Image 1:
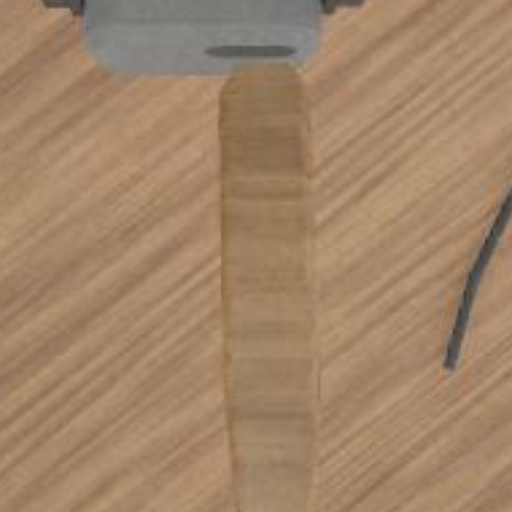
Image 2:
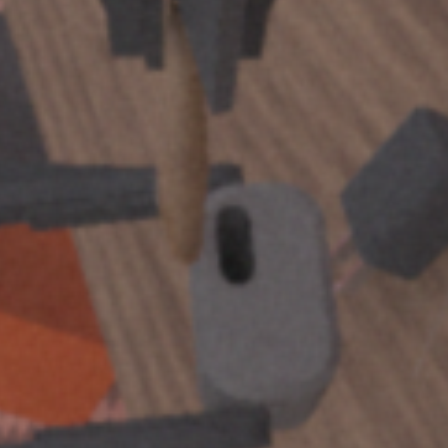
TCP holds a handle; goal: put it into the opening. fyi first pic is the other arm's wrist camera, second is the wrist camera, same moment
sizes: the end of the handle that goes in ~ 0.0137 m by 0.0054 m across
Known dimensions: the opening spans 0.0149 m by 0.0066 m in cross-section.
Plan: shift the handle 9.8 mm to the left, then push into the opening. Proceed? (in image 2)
Not yet. That move goes the wrong way. Roll the handle 11 degrees clockwise, as seen from its back end. Shift the handle 9.8 mm to the right. Then slide it straight in.
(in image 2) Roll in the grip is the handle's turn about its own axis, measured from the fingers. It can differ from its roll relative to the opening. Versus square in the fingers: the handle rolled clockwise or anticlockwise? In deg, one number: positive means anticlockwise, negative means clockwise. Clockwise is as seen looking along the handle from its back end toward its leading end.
16
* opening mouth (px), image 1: (250, 52)
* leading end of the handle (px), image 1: (262, 65)
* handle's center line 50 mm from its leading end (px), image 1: (272, 416)
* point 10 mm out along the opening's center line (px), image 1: (251, 112)
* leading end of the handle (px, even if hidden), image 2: (179, 233)
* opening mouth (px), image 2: (235, 244)
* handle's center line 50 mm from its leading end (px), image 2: (182, 126)
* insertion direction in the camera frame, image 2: [0.02, 0.36, 0.93]
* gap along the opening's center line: 4.9 mm
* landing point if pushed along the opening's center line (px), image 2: (179, 241)
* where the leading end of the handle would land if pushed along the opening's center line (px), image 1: (262, 34)
